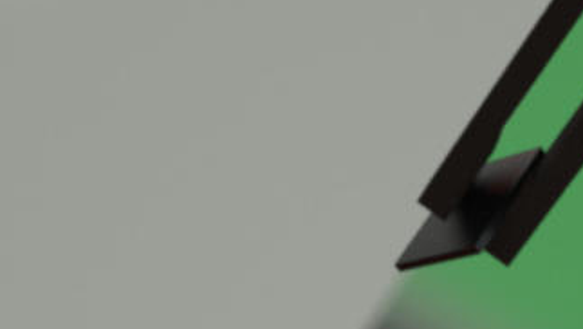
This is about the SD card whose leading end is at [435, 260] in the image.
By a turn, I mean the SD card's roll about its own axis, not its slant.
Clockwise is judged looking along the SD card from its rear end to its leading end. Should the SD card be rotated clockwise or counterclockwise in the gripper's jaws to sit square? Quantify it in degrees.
26 degrees clockwise
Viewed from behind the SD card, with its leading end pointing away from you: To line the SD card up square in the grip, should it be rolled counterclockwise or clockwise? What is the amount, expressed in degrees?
26 degrees clockwise
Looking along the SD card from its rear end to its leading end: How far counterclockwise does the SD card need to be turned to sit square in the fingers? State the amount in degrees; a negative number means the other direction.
-26
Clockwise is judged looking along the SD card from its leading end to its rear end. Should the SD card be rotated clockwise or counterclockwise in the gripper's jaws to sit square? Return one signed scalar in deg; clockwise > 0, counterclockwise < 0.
-26
